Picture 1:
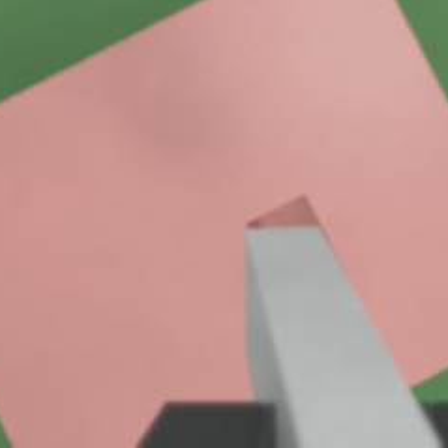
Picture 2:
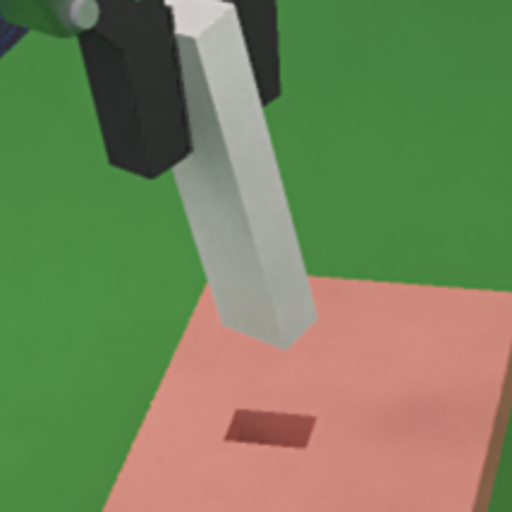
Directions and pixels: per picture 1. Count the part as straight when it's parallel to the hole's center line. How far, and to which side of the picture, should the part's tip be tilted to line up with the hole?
10° to the right

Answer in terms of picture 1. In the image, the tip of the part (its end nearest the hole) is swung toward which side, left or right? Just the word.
left

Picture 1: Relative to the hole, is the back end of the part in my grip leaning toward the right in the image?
Yes

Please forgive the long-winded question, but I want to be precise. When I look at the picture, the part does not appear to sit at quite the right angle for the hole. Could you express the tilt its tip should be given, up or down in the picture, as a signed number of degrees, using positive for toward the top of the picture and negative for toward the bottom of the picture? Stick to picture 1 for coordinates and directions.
-3°

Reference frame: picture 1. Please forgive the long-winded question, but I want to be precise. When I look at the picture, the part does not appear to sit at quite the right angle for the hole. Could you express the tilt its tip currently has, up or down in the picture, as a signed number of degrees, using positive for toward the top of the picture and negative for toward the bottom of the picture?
+3°

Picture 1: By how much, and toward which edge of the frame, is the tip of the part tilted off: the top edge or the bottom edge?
3° toward the top edge

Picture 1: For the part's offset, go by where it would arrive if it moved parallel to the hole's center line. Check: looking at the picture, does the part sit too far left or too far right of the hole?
Too far left

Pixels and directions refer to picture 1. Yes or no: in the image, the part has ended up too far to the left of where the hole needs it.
Yes

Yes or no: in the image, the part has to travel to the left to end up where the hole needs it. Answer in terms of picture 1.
No

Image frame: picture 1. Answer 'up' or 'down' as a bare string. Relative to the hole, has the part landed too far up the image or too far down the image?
up

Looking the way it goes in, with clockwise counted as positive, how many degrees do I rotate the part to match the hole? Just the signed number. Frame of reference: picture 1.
-27
